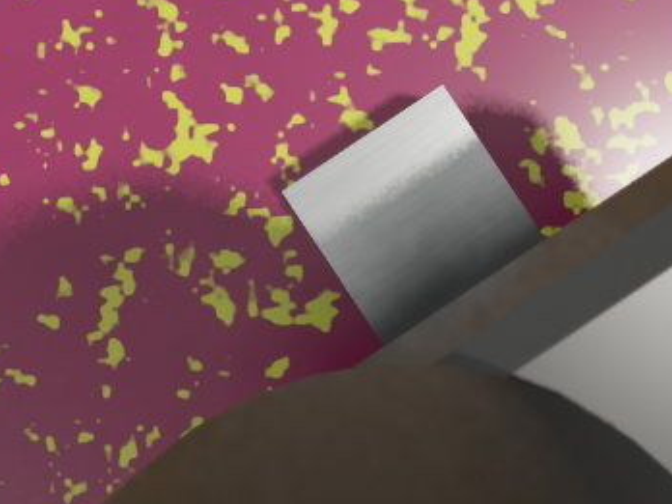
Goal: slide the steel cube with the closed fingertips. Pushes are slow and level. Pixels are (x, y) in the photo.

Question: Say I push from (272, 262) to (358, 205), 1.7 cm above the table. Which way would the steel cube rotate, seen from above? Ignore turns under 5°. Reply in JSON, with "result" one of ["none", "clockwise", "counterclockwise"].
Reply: {"result": "clockwise"}
